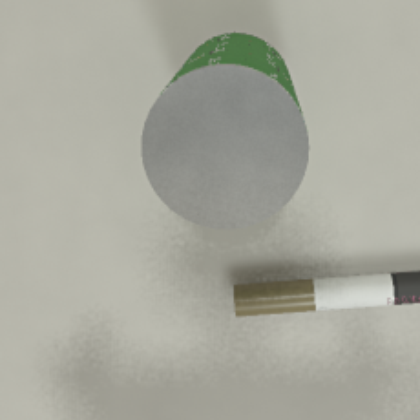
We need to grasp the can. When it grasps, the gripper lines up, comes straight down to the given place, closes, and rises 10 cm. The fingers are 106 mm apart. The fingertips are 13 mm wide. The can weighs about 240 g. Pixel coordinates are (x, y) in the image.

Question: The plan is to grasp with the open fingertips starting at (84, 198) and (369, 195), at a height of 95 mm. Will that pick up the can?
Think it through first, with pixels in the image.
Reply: Way in: clear.
The fingers overlap it by 39 mm from their tips.
They only catch its edge, so the first finger pushes it aside.
Answer: No.
